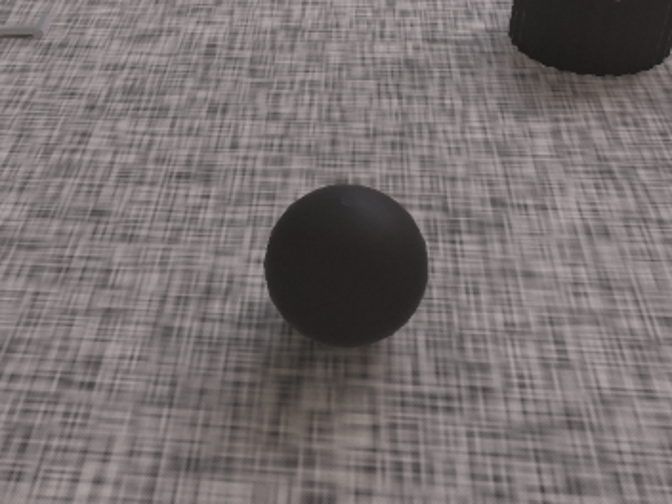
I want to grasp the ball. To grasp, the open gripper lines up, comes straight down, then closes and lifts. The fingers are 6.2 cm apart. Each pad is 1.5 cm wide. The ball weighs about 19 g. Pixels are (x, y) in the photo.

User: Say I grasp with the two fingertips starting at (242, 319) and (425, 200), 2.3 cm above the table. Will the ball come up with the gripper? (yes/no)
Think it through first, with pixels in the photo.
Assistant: Way in: clear.
The fingers overlap it by 1.6 cm from their tips.
Width at the pads: 3.8 cm
Once gripped, the pads press on it about 10° from head-on.
Weight: about 19 g
Center of mass: (345, 265), 0.1 cm horizontally from the middle of where it's gripped
The pads can hold that.
Answer: yes
